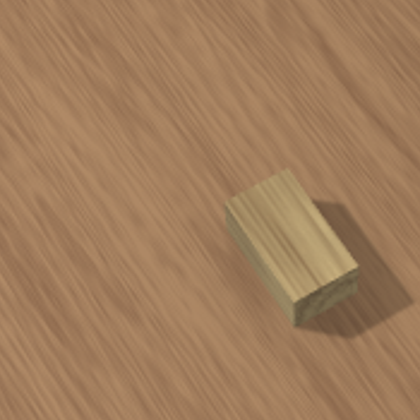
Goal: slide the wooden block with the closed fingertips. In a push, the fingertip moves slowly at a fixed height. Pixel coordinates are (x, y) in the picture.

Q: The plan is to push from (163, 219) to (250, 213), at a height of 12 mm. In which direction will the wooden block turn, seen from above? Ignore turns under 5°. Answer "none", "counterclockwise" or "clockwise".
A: clockwise
